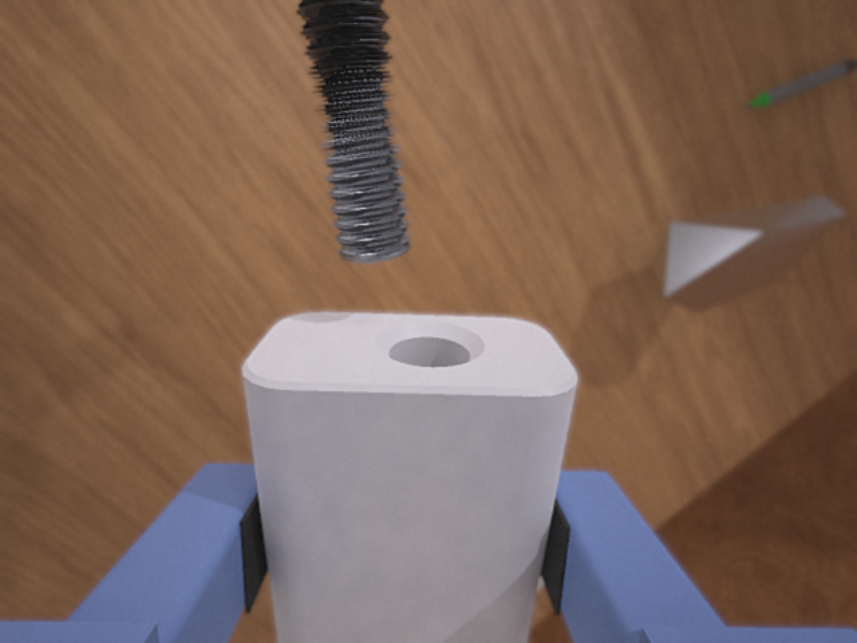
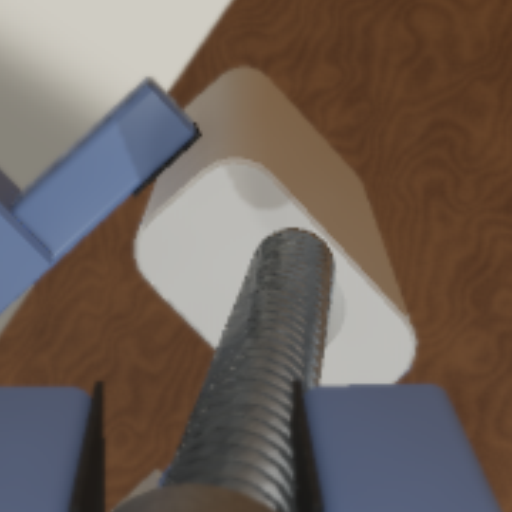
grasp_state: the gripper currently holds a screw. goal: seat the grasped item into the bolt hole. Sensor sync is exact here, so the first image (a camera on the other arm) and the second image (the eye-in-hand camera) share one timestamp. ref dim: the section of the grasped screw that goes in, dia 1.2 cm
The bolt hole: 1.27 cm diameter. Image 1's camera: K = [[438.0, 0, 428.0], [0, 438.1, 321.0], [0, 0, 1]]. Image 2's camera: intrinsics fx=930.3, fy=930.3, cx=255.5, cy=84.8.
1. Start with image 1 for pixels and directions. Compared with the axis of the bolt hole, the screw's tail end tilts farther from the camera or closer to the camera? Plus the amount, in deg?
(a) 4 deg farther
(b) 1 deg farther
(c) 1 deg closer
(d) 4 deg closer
d
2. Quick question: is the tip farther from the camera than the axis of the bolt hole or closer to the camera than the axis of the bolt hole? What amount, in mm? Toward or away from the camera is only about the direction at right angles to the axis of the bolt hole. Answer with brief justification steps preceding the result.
Image 1: tip at (375, 252), bolt hole at (430, 341)
Image 2: tip at (294, 266), bolt hole at (292, 309)
Let g be the gap along the axis, d the offset away from image 1's camera, and s the offset to the right in image 1
s ≈ -8.9 mm
In image 1 it looks 13.9 mm out along the axis: 0.91 g + 0.41 d + 0.03 s = 13.9
In image 2 it looks 0.8 mm across the axis (right is positive): 0.78 d + 0.63 s = 0.8
Solving: g = 11.9 mm, d = 8.2 mm
Answer: farther, 8.2 mm
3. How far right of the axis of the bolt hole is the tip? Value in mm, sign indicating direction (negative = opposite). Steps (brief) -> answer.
Tip at (375, 252), bolt hole at (430, 341)
Gap along the axis ≈ 11.9 mm
Pushed straight in, it lands at (375, 320)
Its miss has a component of 55.1 px left
Scale that way ≈ 6.18 px/mm
Offset = 55.1 / 6.18 = 8.9 mm
Answer: -8.9
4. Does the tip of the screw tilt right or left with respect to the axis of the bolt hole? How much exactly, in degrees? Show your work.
Tip at (375, 252)
30 mm back along its center line: (345, 29)
If it were straight, that would be at (374, 32)
The difference has a component of 27.6 px left
At about 7.63 px/mm, that's 27.6 / 7.63 = 3.6 mm
Its tail end leans asin(3.6 / 30) = 7° that way, so its tip points right
Answer: right, 7 deg
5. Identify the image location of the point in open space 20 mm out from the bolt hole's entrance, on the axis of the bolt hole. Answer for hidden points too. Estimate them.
(436, 208)
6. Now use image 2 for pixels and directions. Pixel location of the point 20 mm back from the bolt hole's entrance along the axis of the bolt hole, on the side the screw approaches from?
(297, 374)
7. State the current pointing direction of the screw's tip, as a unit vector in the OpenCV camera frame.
[0.13, -0.16, 0.98]
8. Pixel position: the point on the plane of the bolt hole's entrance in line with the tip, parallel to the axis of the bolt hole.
(291, 235)
